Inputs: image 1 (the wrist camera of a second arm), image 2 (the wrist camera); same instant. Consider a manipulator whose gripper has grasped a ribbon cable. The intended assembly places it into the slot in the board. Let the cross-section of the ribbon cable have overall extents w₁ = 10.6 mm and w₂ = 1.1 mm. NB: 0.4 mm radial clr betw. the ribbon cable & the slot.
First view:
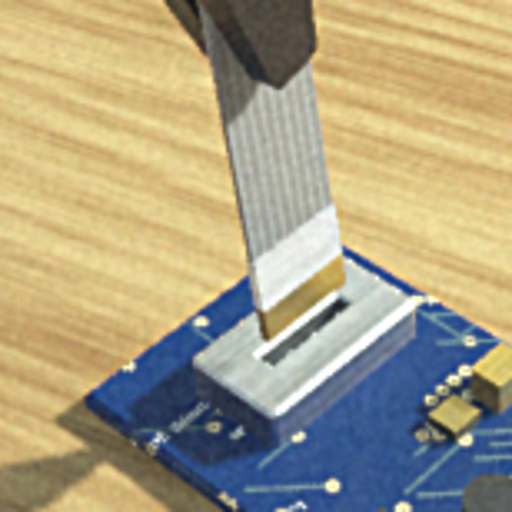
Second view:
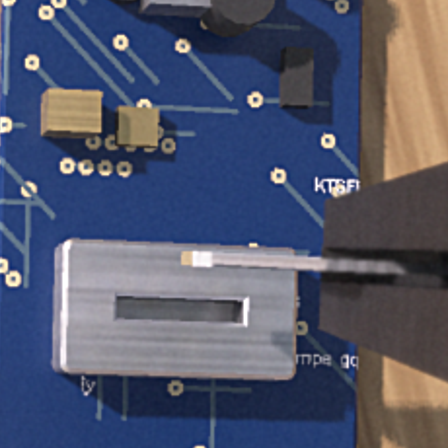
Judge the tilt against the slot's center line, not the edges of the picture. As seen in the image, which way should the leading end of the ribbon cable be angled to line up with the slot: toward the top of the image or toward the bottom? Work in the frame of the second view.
bottom
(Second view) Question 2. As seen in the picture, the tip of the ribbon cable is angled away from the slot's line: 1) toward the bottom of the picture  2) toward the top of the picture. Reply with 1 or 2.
2
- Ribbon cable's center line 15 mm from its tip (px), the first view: (283, 188)
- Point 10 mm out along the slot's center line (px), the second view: (208, 302)
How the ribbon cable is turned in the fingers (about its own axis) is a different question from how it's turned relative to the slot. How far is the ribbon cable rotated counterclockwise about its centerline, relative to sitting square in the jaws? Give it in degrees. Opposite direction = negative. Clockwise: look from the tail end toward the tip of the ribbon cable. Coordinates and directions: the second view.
0
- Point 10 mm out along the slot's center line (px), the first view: (299, 256)
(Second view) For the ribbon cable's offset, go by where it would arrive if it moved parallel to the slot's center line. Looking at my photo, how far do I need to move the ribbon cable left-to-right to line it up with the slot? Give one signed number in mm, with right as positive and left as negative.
-3.6 mm
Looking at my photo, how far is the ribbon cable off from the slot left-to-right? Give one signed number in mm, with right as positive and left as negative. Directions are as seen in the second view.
+3.6 mm
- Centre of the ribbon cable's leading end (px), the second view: (242, 260)
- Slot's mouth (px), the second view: (181, 309)
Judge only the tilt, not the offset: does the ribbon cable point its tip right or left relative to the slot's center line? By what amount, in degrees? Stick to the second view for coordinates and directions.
1 deg left
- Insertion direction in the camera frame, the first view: [0.06, 0.77, 0.63]
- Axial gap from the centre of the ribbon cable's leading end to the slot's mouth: 7.6 mm
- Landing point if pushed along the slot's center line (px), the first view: (308, 365)
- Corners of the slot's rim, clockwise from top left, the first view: (257, 355), (336, 293), (350, 302), (272, 364)
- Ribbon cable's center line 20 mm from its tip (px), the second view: (314, 264)
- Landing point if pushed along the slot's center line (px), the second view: (220, 267)
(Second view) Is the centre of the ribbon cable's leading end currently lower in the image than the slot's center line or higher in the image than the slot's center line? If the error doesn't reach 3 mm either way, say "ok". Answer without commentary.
Higher
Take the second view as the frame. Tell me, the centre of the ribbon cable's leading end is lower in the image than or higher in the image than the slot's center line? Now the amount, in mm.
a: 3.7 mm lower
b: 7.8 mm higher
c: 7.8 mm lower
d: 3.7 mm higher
d
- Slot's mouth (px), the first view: (304, 328)
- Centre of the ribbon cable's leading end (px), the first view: (304, 310)
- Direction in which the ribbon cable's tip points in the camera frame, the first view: [0.13, 0.80, 0.58]
